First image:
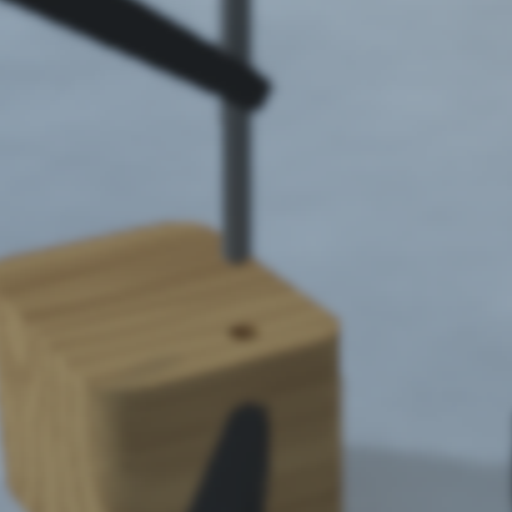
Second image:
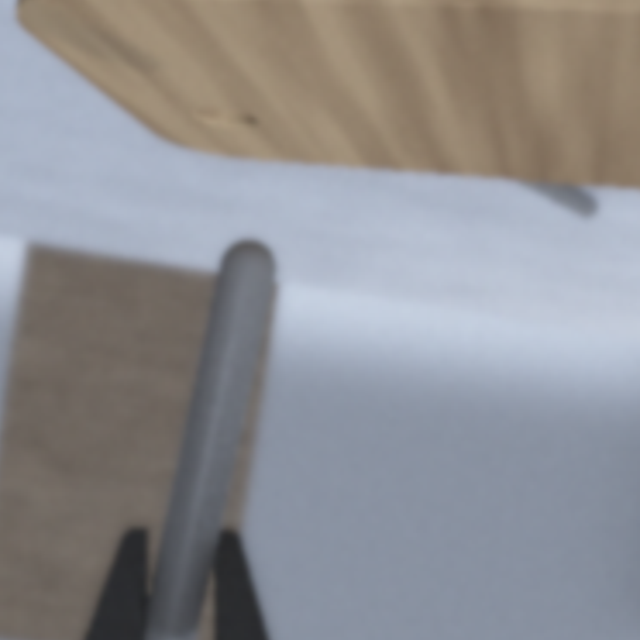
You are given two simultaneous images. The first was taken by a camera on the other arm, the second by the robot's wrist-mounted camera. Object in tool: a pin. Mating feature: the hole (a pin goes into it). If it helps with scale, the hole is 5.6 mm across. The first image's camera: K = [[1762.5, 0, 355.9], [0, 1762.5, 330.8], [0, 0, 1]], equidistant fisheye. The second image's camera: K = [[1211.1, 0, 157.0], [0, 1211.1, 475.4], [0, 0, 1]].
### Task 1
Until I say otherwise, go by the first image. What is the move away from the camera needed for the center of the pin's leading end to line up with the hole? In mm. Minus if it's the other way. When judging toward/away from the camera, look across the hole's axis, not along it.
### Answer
-4.2
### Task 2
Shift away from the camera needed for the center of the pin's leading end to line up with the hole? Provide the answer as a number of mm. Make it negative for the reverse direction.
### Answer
-4.2
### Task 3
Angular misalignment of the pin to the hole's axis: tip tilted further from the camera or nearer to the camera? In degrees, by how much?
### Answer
Further, 3°
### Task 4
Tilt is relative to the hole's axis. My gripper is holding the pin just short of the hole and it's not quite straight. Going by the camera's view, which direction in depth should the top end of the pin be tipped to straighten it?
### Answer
Away from the camera
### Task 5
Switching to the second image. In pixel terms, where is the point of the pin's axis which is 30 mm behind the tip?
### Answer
(185, 560)
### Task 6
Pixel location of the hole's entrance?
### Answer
(225, 118)
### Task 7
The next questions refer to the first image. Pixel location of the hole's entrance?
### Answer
(245, 332)
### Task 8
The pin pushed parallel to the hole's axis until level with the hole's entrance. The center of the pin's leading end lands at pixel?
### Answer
(239, 321)
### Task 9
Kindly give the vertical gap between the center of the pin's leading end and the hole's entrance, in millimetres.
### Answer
10.5 mm
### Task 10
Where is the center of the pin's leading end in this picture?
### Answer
(237, 263)
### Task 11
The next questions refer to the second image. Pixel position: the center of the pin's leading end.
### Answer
(254, 240)
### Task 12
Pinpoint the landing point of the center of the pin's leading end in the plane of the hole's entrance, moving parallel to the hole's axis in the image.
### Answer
(271, 124)
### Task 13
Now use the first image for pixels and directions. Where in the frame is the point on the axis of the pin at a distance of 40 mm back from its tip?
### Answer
(236, 31)
